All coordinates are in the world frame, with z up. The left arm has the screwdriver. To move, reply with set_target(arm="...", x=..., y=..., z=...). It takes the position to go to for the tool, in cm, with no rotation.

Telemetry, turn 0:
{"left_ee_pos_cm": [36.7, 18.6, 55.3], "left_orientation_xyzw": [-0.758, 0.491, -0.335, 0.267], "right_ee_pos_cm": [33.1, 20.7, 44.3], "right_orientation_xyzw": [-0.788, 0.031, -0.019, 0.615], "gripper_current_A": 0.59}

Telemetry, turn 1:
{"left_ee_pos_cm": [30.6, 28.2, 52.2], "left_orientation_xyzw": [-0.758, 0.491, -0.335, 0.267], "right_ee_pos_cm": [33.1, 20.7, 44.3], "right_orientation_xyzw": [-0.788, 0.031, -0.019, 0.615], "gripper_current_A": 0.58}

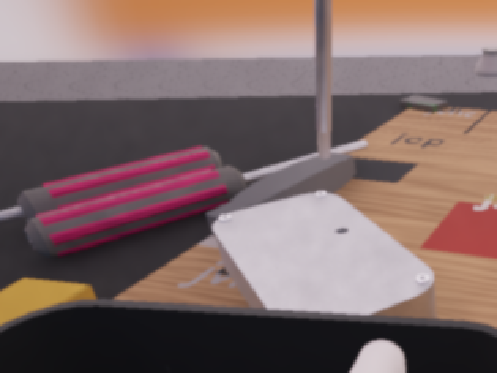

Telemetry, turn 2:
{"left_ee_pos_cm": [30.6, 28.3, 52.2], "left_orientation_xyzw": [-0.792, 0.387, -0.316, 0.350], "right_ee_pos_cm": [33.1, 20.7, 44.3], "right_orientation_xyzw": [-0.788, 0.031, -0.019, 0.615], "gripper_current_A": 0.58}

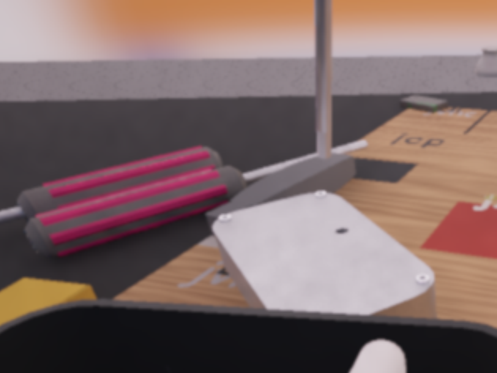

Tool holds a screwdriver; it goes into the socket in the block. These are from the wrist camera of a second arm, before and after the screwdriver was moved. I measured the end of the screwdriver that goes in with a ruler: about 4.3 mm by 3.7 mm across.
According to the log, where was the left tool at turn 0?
[36.7, 18.6, 55.3]
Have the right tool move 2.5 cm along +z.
set_target(arm="right", x=33.1, y=20.7, z=46.8)
